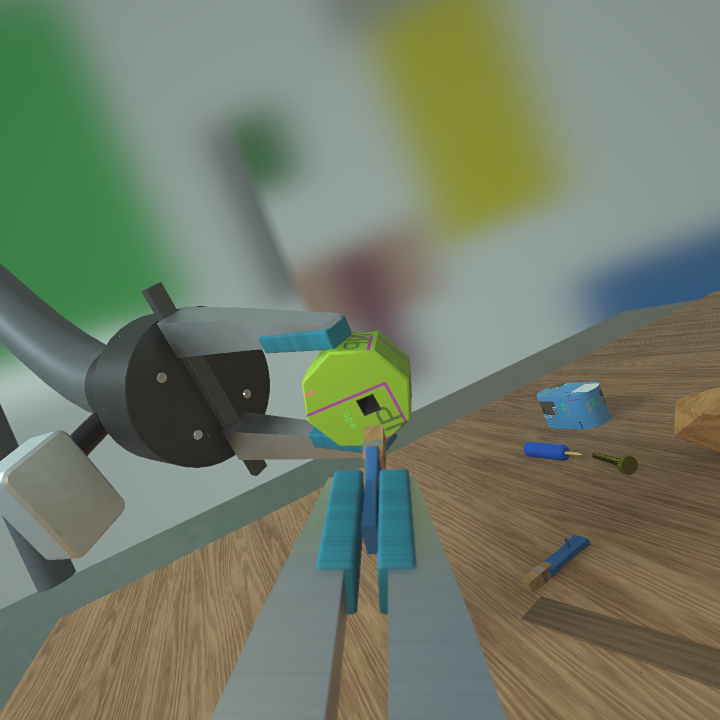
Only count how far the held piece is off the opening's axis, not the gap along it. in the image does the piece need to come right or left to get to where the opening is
left

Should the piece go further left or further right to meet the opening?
left

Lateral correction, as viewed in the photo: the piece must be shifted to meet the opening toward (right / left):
Left

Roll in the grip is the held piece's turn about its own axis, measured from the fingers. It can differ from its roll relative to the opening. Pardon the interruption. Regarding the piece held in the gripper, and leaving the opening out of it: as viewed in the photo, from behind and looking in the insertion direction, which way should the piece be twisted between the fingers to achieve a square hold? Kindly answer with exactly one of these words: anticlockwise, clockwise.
clockwise

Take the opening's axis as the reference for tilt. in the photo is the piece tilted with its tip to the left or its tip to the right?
left

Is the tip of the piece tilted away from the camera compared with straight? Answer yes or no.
no

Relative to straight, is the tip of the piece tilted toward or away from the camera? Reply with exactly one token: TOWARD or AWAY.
TOWARD

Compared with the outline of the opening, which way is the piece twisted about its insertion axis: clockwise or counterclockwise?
It's twisted clockwise.
